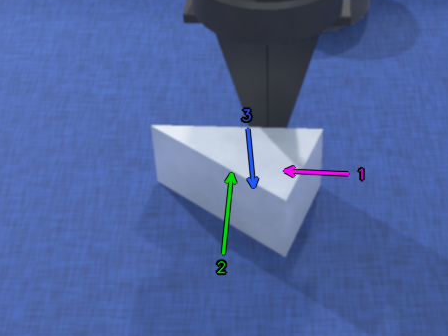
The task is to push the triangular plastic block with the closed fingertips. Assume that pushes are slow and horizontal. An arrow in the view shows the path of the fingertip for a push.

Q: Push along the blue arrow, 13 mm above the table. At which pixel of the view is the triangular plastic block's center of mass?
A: [252, 179]

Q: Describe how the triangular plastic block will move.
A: It slides along with almost no turn.
